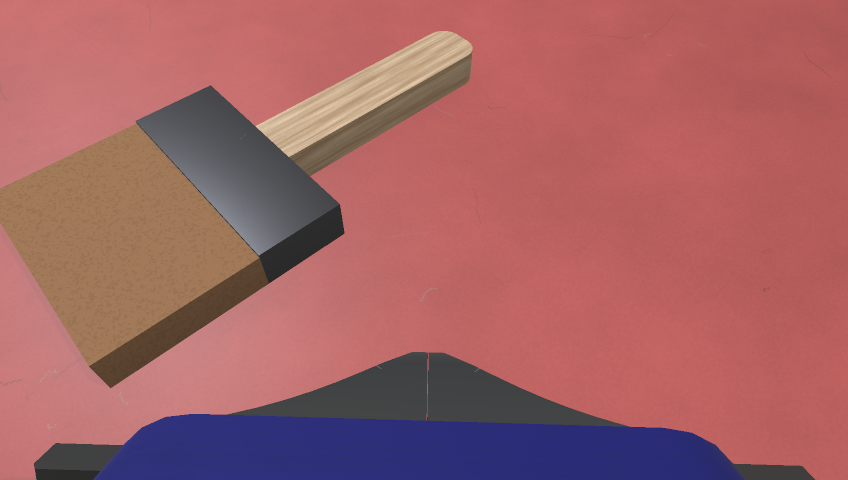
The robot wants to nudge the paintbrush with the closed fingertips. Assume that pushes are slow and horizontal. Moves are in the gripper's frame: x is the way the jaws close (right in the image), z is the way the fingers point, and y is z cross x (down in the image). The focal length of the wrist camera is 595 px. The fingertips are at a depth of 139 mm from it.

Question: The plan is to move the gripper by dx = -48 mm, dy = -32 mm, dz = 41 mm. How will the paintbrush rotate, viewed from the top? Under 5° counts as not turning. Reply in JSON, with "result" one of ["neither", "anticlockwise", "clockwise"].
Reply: {"result": "neither"}

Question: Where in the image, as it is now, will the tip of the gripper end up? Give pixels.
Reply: (266, 189)

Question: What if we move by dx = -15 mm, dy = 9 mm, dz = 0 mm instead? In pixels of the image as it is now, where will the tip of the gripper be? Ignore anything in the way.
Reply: (362, 395)
